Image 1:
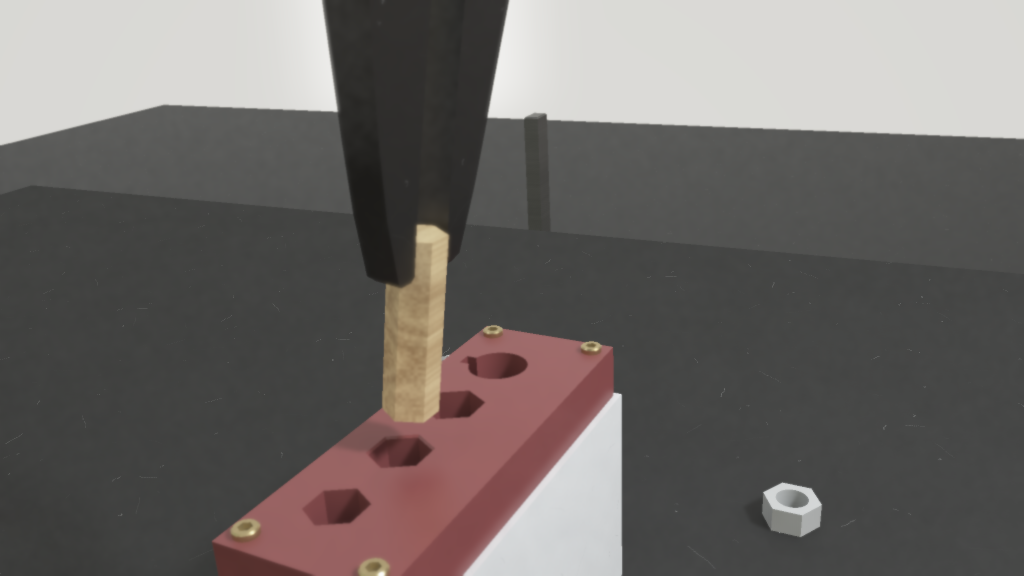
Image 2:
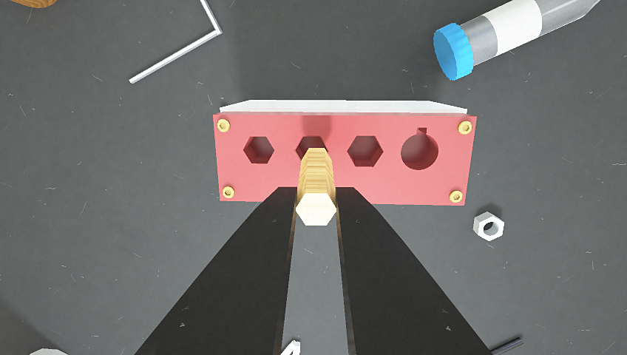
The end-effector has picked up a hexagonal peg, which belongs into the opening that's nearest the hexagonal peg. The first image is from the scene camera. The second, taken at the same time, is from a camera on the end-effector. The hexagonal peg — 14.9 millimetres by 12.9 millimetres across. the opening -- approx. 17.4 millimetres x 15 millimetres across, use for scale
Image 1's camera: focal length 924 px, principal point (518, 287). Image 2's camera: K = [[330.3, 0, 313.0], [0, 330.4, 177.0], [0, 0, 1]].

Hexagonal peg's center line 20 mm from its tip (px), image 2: (316, 176)
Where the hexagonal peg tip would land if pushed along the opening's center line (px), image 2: (317, 155)
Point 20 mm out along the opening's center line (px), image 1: (393, 384)
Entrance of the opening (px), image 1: (400, 450)
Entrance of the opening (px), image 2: (311, 150)
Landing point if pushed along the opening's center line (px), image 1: (414, 446)
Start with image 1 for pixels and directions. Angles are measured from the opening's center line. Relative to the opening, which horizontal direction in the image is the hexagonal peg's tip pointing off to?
Left
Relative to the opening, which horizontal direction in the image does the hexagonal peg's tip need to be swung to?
Right
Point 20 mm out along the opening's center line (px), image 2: (309, 159)
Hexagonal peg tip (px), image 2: (316, 160)
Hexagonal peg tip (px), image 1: (410, 409)
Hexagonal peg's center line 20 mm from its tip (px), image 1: (413, 341)
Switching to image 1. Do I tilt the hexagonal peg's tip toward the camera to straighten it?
Yes.
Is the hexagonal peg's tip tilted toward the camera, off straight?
No.
